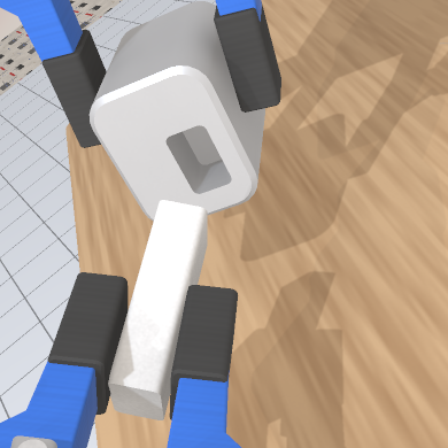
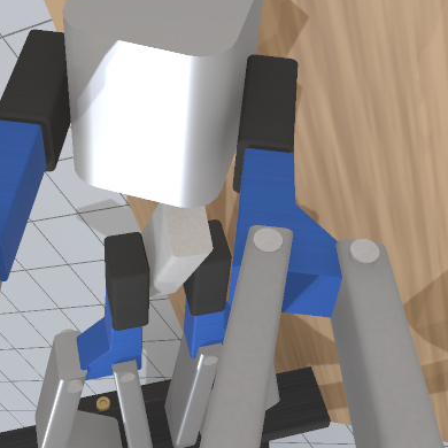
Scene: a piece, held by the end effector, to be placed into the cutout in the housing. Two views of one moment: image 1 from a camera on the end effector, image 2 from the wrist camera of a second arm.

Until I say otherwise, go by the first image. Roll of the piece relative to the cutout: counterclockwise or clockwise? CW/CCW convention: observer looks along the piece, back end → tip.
clockwise
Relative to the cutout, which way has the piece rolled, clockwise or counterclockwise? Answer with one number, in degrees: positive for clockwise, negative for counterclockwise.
30
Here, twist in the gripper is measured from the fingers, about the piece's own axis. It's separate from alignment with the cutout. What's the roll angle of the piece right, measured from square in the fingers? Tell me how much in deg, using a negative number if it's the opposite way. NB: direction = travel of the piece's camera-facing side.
0
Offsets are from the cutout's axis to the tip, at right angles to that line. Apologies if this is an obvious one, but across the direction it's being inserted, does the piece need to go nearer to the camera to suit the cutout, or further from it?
further
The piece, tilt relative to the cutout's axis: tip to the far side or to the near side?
near side
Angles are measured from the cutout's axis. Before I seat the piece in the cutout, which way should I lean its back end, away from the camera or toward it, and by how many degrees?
Toward the camera, by 24 degrees.
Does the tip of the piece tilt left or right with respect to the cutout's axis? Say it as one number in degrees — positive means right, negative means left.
2
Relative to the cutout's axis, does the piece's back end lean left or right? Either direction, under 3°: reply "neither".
neither
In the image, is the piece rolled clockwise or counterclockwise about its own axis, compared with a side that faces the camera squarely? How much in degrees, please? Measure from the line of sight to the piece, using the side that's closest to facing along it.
9° counterclockwise
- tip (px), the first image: (183, 225)
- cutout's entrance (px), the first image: (199, 160)
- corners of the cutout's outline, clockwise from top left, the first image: (163, 138), (203, 123), (233, 182), (195, 195)
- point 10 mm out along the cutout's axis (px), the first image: (194, 183)
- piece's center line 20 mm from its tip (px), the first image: (161, 308)
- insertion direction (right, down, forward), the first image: [0.07, -0.67, 0.74]
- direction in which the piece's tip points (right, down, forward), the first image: [0.19, -0.89, 0.41]
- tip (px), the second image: (187, 222)
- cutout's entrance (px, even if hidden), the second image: (191, 131)
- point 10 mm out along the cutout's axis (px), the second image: (190, 163)
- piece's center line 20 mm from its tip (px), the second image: (170, 245)
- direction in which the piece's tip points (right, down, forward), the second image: [0.29, -0.42, -0.86]
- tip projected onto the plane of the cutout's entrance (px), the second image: (192, 136)
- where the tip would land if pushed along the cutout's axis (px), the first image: (199, 155)
